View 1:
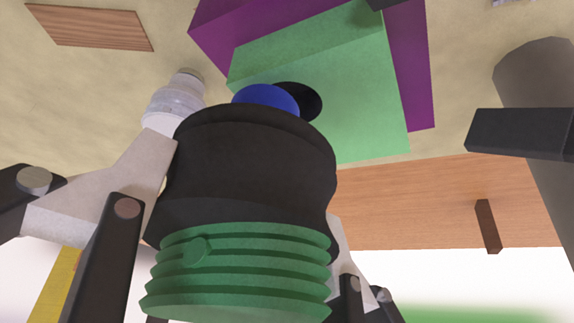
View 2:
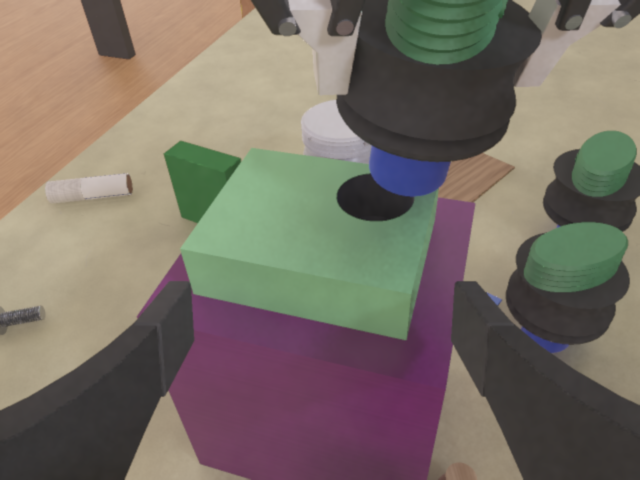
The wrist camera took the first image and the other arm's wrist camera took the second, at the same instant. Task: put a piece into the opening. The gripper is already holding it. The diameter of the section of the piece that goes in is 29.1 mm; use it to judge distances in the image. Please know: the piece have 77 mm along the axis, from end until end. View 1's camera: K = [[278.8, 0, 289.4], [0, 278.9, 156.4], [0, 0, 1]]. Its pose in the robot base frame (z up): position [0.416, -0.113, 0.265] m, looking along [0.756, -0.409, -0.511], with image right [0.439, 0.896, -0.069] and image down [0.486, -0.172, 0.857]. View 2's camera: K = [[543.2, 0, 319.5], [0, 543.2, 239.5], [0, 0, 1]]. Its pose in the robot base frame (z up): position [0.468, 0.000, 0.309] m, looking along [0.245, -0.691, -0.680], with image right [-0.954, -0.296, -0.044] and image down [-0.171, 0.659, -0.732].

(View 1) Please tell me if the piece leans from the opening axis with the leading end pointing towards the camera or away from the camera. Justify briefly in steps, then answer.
Leading end at (265, 110)
50 mm back along its center line: (244, 219)
If it were straight, that would be at (248, 227)
The difference has a component of 5.8 px towards the camera
At about 0.93 px/mm, that's 5.8 / 0.93 = 6.2 mm
Its tail end leans asin(6.2 / 50) = 7° that way, so its leading end points away from the camera
Final answer: away
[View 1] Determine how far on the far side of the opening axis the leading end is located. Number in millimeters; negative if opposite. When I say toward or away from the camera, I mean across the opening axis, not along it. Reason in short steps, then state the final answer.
View 1: leading end at (265, 110), opening at (289, 105)
View 2: leading end at (406, 171), opening at (375, 196)
Let g be the gap along the axis, d the offset away from view 1's camera, and s the offset to the right in view 1
s ≈ -10.4 mm
In view 1 it looks 3.0 mm out along the axis: 0.75 g + 0.66 d + 0.03 s = 3.0
In view 2 it looks 11.5 mm across the axis (right is positive): -0.71 d - 0.7 s = 11.5
Solving: g = 9.6 mm, d = -5.9 mm
Final answer: -5.9
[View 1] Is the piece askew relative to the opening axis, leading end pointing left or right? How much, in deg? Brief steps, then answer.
Leading end at (265, 110)
50 mm back along its center line: (244, 219)
If it were straight, that would be at (248, 227)
The difference has a component of 3.6 px left
At about 3.13 px/mm, that's 3.6 / 3.13 = 1.2 mm
Its tail end leans asin(1.2 / 50) = 1° that way, so its leading end points right
Final answer: 1 degree right
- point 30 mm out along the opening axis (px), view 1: (284, 162)
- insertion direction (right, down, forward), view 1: [0.07, -0.86, 0.51]
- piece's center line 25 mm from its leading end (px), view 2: (419, 114)
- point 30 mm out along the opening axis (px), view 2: (377, 127)
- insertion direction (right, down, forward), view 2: [0.04, 0.73, 0.68]
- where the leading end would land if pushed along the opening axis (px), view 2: (405, 191)
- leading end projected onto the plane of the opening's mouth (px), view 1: (267, 93)
